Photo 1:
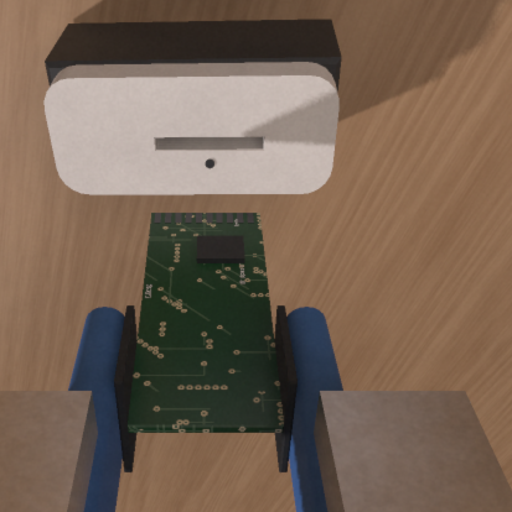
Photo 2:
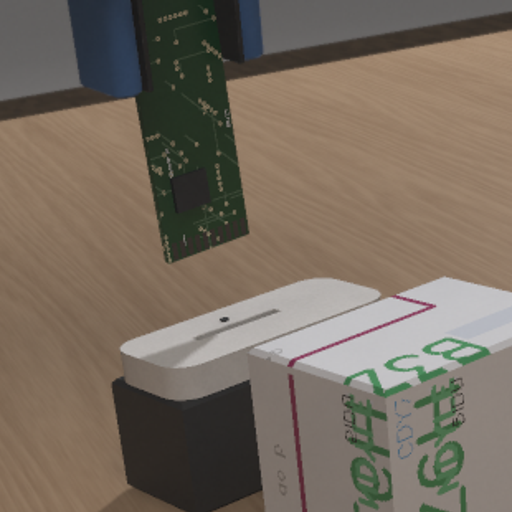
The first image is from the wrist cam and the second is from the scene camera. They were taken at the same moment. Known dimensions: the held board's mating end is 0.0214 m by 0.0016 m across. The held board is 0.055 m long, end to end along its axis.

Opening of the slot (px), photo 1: [209, 143]
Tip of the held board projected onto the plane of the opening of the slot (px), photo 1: [209, 177]

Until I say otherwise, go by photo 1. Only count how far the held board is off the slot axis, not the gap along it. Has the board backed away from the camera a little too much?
Yes
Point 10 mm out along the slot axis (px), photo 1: [206, 167]
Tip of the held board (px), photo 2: [207, 248]
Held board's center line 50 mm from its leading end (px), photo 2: [166, 5]
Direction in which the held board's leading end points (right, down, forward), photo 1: [0.00, -0.69, 0.72]
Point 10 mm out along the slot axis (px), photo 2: [231, 279]

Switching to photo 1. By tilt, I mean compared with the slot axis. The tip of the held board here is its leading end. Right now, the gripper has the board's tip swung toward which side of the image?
Left

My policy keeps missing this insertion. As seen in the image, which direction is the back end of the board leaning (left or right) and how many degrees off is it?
Right, 3 degrees
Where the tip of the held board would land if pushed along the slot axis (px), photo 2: [216, 317]
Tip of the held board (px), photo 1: [205, 215]
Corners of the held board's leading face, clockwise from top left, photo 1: [151, 211], [259, 211], [259, 218], [152, 218]
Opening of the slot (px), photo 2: [236, 324]
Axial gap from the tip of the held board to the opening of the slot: 15.4 mm

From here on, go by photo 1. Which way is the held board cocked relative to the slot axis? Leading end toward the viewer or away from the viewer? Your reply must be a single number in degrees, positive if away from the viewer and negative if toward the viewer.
0
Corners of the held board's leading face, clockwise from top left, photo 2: [165, 263], [245, 233], [249, 234], [169, 264]
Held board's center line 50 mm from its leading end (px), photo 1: [205, 402]

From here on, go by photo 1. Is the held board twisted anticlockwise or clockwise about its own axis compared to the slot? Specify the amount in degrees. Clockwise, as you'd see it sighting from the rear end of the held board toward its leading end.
Clockwise, 2°

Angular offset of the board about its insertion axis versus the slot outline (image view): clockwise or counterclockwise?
clockwise

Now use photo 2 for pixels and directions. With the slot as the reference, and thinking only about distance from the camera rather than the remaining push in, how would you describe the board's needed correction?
Closer to the camera

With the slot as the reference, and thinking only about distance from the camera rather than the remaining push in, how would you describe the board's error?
Further from the camera than the target
